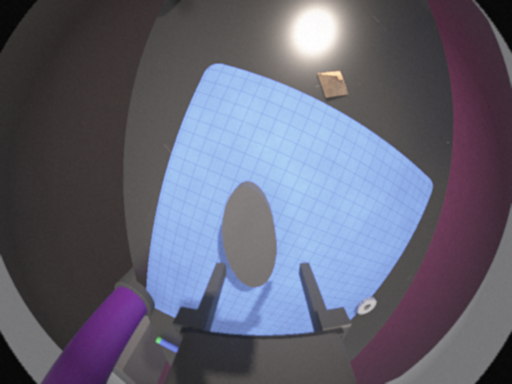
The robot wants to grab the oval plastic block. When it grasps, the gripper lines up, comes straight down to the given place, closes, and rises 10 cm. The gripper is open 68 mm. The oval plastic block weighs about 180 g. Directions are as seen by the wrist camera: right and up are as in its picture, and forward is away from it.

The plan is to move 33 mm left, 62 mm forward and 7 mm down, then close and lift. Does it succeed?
No.

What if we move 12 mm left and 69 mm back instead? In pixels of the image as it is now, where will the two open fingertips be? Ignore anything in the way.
[189, 308] and [303, 313]

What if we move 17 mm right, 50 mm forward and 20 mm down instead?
[247, 266] and [302, 265]

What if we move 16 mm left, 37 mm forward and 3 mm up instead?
[217, 251] and [277, 252]

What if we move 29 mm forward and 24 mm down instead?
[231, 276] and [291, 276]
